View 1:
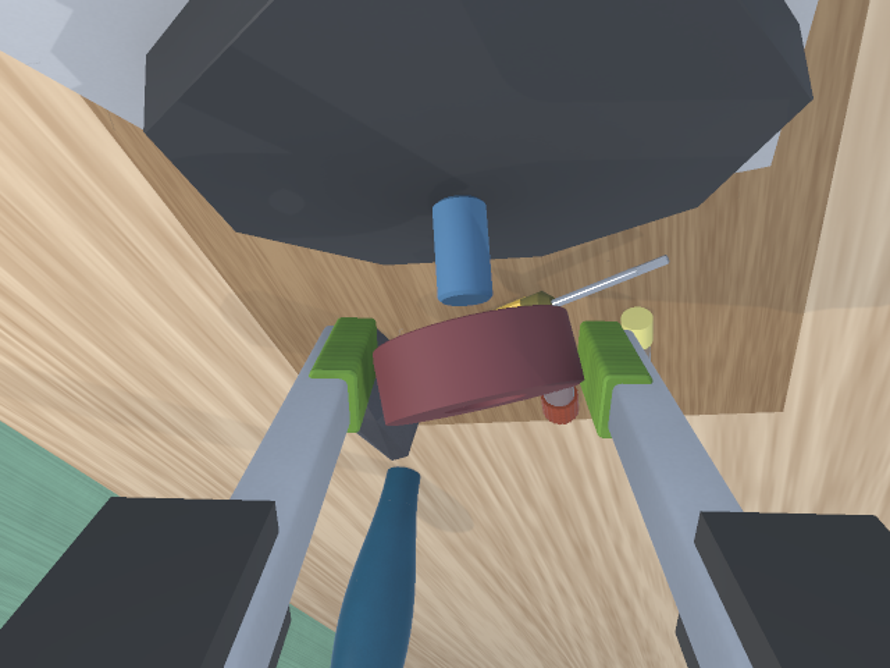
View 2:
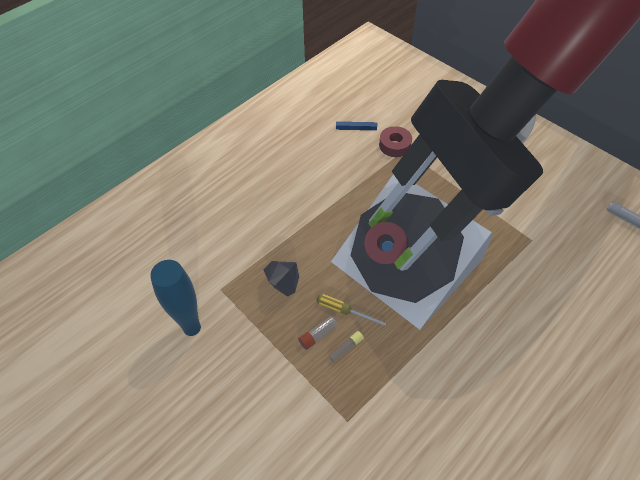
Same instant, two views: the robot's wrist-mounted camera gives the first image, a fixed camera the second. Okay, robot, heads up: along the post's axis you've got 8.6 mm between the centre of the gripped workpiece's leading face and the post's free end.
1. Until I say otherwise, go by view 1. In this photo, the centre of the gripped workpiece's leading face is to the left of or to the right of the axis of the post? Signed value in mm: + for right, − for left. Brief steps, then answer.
Leading end at (469, 335), post at (465, 300)
Gap along the axis ≈ 8.6 mm
Pushed straight on, it lands at (466, 297)
Its miss has a component of 1.4 px right
Scale that way ≈ 4.45 px/mm
Offset = 1.4 / 4.45 = 0.3 mm
So: 0.3
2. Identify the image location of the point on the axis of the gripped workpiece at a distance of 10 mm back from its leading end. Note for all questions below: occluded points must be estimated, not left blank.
(479, 379)
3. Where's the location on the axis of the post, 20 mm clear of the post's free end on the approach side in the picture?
(471, 388)
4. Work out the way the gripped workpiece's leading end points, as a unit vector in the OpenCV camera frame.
[-0.21, -0.96, 0.18]
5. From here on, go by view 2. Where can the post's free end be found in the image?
(387, 246)
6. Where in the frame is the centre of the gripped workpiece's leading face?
(387, 243)
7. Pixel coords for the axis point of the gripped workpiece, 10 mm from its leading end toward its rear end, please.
(386, 243)
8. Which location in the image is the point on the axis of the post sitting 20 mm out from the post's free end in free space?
(382, 243)
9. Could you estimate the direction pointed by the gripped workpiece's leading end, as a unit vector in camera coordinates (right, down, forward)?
[0.28, 0.06, 0.96]
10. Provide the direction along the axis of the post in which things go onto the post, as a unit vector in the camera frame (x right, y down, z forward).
[0.35, 0.18, 0.92]
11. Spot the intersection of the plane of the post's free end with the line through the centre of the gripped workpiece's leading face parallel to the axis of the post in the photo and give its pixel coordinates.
(389, 245)
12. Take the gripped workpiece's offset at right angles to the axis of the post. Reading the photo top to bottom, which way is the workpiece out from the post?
Toward the top
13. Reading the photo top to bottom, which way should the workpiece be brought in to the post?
Toward the bottom
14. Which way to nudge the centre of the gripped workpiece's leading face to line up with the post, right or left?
Left
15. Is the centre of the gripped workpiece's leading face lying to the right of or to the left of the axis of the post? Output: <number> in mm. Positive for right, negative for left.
2.7
